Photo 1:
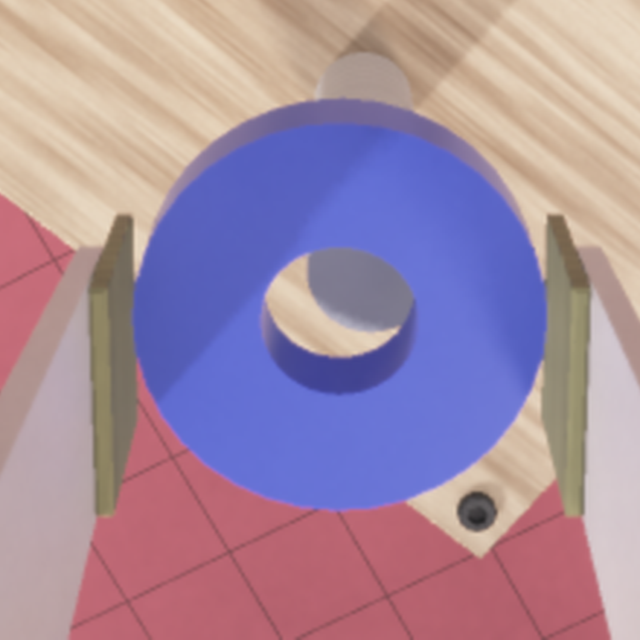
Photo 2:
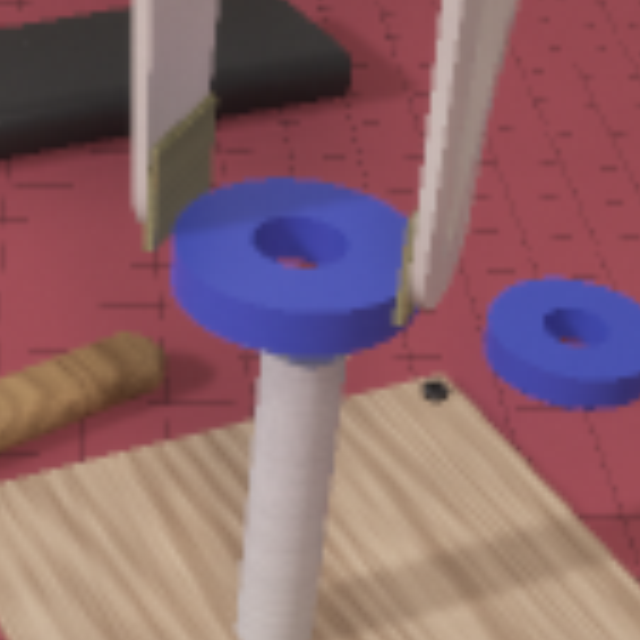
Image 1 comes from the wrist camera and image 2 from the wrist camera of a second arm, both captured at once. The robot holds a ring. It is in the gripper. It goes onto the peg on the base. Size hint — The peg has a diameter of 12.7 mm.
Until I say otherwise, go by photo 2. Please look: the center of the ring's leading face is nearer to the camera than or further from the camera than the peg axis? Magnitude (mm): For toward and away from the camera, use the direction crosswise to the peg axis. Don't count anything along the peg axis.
Further, 2.8 mm

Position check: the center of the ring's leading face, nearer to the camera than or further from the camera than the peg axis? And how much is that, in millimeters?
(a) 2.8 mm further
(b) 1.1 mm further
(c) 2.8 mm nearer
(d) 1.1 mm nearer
a

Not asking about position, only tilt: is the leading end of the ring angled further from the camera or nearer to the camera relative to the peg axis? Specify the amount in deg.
0°

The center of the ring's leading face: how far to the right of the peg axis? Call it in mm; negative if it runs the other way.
-2.3
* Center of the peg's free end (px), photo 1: [371, 272]
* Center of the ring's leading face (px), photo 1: [339, 286]
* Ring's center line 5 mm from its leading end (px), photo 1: [339, 309]
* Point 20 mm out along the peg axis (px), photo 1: [376, 366]
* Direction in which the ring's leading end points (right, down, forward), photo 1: [0.00, -0.20, 0.98]
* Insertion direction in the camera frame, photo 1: [0.00, -0.20, 0.98]
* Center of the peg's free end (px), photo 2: [305, 342]
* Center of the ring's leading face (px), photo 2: [295, 286]
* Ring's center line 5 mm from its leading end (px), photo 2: [298, 256]
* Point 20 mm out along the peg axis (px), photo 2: [318, 224]
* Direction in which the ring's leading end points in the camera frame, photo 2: [-0.07, 0.77, 0.63]
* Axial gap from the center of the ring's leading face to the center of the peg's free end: 7.7 mm
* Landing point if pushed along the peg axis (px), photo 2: [291, 330]
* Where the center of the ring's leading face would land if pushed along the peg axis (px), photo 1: [339, 253]
